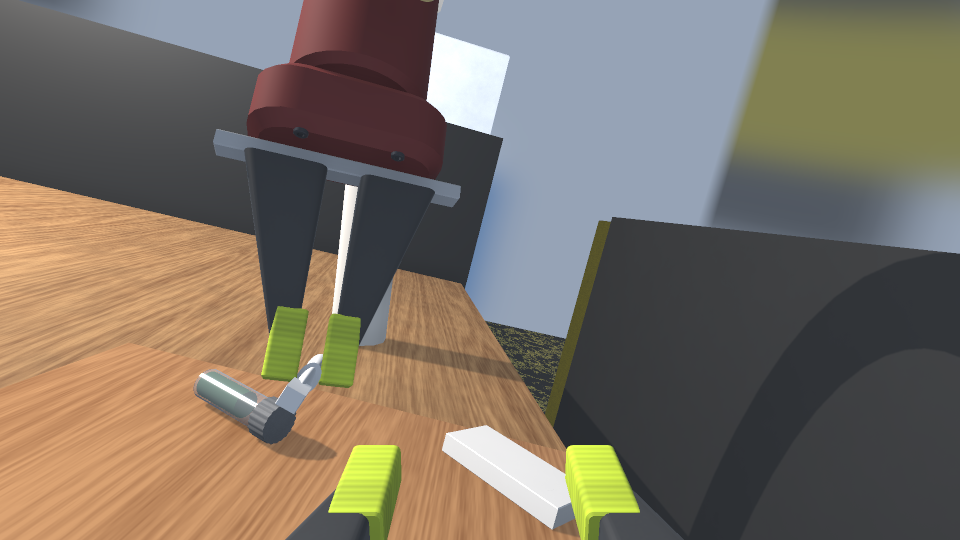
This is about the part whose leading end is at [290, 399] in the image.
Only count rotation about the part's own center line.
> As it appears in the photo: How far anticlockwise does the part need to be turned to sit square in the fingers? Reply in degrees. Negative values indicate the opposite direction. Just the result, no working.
22

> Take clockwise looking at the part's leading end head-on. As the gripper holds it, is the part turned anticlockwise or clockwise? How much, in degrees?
22° clockwise
